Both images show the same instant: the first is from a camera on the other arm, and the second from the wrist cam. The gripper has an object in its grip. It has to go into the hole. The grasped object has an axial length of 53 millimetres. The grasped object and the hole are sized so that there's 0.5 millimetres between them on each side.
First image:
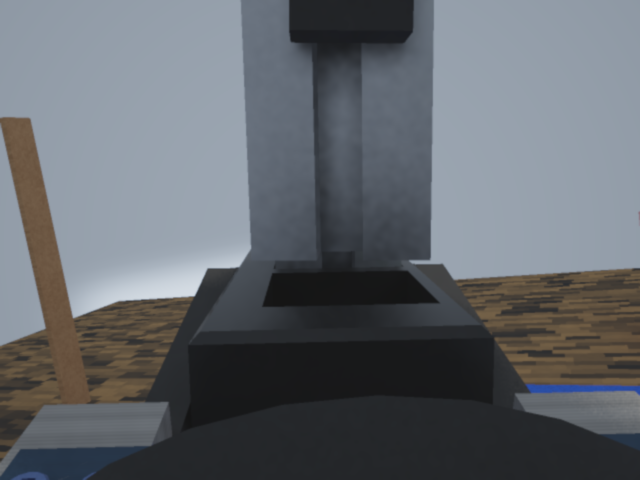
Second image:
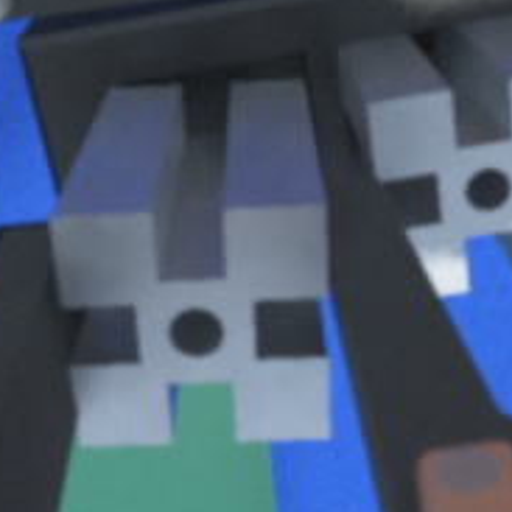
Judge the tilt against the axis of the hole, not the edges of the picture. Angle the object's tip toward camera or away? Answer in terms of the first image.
toward

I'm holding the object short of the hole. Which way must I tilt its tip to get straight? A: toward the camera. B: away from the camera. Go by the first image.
A

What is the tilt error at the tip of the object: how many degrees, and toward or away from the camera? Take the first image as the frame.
2° away from the camera

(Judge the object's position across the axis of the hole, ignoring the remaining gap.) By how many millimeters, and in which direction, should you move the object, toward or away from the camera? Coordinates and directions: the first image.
3 mm away from the camera

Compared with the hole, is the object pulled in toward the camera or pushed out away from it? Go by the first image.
Pulled in
